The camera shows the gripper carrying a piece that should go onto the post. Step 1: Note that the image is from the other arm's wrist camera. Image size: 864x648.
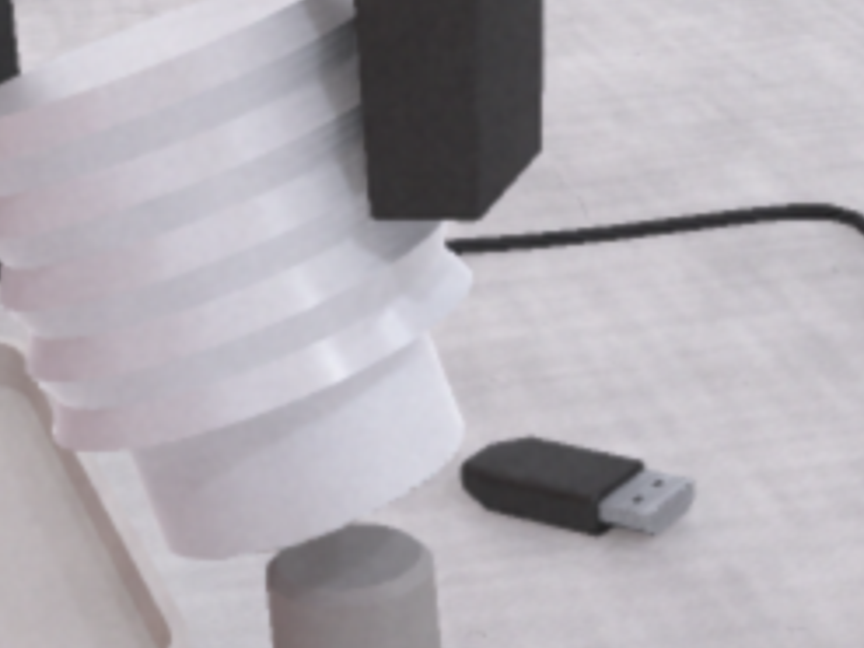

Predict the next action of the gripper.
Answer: Swing the piece's top 15° to the right and 7° toward the viewer, pivoting on its lower end. Shift the piece 2.0 mm to the right. Then guide it straight on.

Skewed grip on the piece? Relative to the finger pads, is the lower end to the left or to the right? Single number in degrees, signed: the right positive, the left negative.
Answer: 17
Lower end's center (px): [314, 485]
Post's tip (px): [348, 555]
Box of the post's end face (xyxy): [275, 523, 421, 589]
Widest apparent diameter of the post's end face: 146 px
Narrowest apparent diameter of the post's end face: 66 px
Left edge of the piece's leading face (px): [165, 541]
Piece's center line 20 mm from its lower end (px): [219, 243]
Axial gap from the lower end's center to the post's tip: 6.2 mm
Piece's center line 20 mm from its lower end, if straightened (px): [290, 236]
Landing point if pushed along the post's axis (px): [322, 560]
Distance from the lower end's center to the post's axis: 2.1 mm
